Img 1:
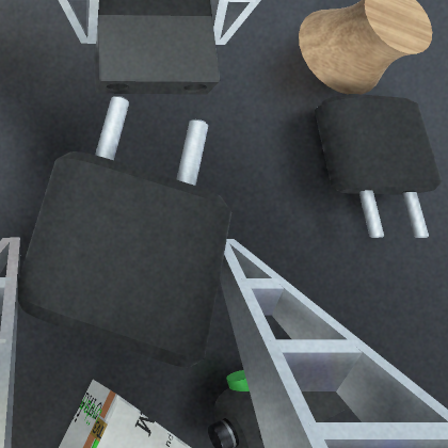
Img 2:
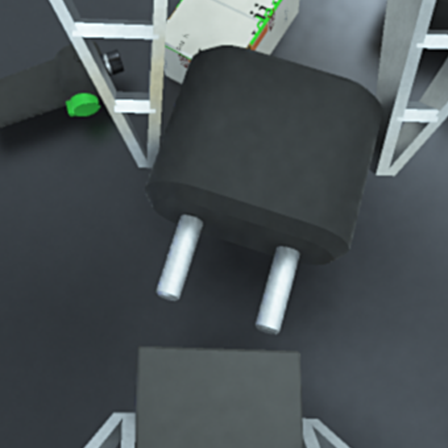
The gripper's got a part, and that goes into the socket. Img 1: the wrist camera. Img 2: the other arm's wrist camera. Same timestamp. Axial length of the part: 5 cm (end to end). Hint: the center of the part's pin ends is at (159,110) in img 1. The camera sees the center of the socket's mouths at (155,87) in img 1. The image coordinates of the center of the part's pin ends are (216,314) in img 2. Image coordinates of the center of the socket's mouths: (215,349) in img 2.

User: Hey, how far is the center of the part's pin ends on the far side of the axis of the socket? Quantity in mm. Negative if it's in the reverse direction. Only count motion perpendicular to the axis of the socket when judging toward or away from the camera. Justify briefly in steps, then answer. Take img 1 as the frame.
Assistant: Img 1: leading end at (159,110), socket at (155,87)
Img 2: leading end at (216,314), socket at (215,349)
Let g be the gap along the axis, d the offset away from img 1's camera, and s the offset to the right in img 1
s ≈ 0.5 mm
In img 1 it looks 5.3 mm out along the axis: 0.94 g + 0.33 d = 5.3
In img 2 it looks 6.4 mm out along the axis: 1.0 g - 0.05 d + 0.02 s = 6.4
Solving: g = 6.3 mm, d = -1.9 mm
=> -1.9
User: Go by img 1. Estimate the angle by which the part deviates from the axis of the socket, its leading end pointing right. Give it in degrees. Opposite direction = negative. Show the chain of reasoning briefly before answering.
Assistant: Leading end at (159,110)
50 mm back along its center line: (103,335)
If it were straight, that would be at (177,348)
The difference has a component of 72.6 px left
At about 5.01 px/mm, that's 72.6 / 5.01 = 14.5 mm
Its rear end leans asin(14.5 / 50) = 17° that way, so its leading end points right
=> 17
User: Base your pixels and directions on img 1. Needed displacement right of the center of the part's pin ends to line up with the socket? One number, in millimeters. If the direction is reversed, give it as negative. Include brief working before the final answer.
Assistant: Leading end at (159,110), socket at (155,87)
Gap along the axis ≈ 6.3 mm
Pushed straight in, it lands at (157,85)
Its miss has a component of 2.2 px right
Scale that way ≈ 4.22 px/mm
Offset = 2.2 / 4.22 = 0.5 mm
=> -0.5
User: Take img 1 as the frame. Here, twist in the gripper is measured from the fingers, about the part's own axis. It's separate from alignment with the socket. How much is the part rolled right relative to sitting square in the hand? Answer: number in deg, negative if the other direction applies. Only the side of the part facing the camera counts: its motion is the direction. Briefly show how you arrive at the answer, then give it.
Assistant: Across its leading end, its midline runs from (112,96) to (208,124)
Square in the fingers, that would run from (112,96) to (207,124)
So it's rolled about 0°
=> 0
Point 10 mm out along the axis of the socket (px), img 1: (158,127)
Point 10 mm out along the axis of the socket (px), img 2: (214,295)
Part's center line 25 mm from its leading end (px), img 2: (252,191)
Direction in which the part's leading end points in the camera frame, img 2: [-0.32, 0.91, -0.27]
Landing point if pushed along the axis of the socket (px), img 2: (216,349)
